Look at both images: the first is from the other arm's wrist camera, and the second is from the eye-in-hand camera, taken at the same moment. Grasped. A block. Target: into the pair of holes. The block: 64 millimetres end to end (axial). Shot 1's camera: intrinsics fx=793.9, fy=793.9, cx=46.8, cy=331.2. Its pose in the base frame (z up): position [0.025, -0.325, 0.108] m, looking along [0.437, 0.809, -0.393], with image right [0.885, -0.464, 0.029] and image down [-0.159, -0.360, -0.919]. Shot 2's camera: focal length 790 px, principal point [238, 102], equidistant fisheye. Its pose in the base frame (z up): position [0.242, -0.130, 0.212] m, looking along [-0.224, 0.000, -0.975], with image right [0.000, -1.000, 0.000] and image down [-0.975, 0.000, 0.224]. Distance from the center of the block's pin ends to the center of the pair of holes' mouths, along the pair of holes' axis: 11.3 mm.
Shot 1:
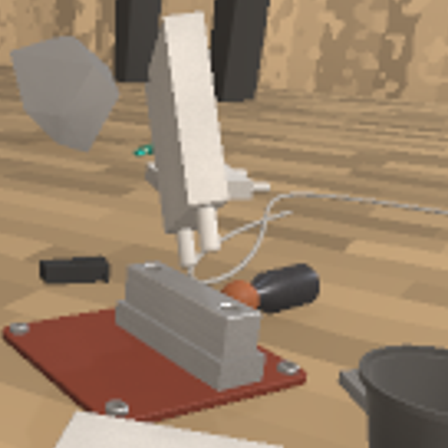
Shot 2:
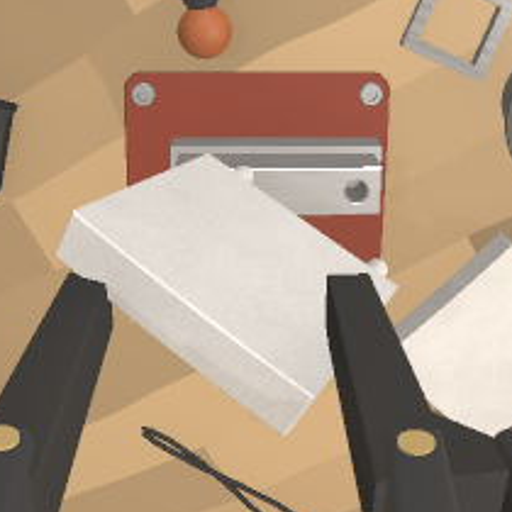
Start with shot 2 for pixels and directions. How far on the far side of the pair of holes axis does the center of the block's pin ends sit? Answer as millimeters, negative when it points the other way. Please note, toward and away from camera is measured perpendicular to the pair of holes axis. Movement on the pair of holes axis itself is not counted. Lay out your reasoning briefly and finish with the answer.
Shot 2: leading end at [310, 221], pair of holes at [278, 192]
Shot 1: leading end at [198, 260], pair of holes at [189, 286]
Let g be the gap along the axis, d the offset away from shot 2's camera, and s the offset to the right in shot 2
s ≈ 6.3 mm
In shot 2 it looks 7.9 mm out along the axis: 0.34 g + 0.94 d - 0.04 s = 7.9
In shot 1 it looks 8.2 mm out along the axis: 0.94 g - 0.25 d - 0.21 s = 8.2
Solving: g = 11.3 mm, d = 4.6 mm
Answer: 4.6

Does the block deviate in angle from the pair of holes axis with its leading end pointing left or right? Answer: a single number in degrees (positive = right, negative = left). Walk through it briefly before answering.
Leading end at [310, 221]
50 mm back along its center line: [211, 296]
If it were straight, that would be at [333, 322]
The difference has a component of 115.5 px left
At about 5.5 px/mm, that's 115.5 / 5.5 = 21.0 mm
Its tail end leans asin(21.0 / 50) = 25° that way, so its leading end points right
Answer: 25

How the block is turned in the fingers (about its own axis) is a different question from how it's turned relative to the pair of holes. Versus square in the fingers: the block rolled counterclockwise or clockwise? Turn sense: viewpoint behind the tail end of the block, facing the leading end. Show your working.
Across its leading end, its midline runs from [236, 169] to [386, 274]
Square in the fingers, that would run from [227, 209] to [400, 233]
So it's rolled about 29° clockwise
Answer: Clockwise

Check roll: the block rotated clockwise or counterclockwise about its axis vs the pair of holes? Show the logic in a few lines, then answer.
Across its leading end, its midline runs from [236, 169] to [386, 274]
Matched to the pair of holes, that would run from [227, 208] to [400, 234]
So it's rolled about 28° clockwise
Answer: Clockwise

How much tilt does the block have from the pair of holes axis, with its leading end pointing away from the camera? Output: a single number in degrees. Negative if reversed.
9
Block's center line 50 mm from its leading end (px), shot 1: [176, 95]
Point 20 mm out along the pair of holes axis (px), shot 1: [196, 224]
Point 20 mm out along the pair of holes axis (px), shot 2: [282, 221]
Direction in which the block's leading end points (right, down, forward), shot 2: [0.44, -0.15, 0.89]
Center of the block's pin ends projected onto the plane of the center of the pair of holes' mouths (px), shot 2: [306, 204]
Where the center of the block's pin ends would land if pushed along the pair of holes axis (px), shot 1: [194, 295]

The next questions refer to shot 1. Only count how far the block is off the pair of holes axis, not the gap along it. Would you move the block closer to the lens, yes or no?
No

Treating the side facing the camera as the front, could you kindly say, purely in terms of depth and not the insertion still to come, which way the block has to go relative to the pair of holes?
Toward the back

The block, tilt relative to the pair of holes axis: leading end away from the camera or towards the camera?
Towards
